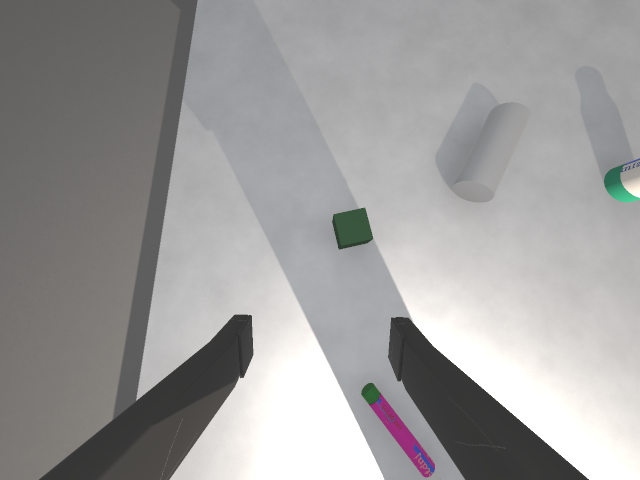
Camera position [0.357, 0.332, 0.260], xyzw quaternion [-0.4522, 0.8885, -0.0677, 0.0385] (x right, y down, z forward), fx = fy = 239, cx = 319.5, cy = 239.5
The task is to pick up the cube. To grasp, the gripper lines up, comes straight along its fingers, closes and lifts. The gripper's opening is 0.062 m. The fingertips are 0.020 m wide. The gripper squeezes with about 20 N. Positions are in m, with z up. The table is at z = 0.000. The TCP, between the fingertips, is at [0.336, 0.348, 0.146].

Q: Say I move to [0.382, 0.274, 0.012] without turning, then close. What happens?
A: It's held firmly, and lifts cleanly.

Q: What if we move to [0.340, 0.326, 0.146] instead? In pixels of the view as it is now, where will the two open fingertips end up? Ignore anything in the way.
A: [288, 299] and [422, 302]

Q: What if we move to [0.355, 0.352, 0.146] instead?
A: [223, 307] and [357, 309]

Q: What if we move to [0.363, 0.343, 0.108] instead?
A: [253, 278] and [352, 280]

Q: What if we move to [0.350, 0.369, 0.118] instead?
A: [223, 326] and [332, 328]
